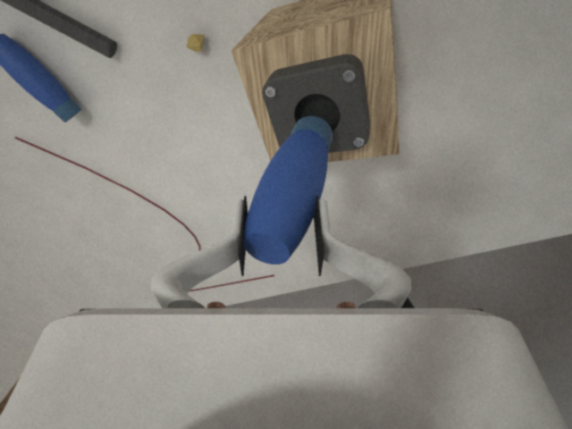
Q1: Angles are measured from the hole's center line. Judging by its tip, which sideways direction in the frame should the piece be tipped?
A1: Left
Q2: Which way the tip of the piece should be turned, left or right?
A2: It should be turned to the left.
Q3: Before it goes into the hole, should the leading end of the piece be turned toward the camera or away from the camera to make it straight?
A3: away
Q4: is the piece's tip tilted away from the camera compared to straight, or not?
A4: no
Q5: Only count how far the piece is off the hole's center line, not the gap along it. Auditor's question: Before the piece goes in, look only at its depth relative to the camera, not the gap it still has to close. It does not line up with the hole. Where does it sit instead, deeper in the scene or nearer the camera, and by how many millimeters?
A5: Deeper in the scene, 4.9 mm
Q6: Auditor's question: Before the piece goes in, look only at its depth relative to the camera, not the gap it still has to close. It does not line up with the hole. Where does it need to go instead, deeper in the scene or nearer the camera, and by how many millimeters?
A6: Nearer the camera, 4.9 mm
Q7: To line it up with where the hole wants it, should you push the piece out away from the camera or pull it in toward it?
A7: Pull in
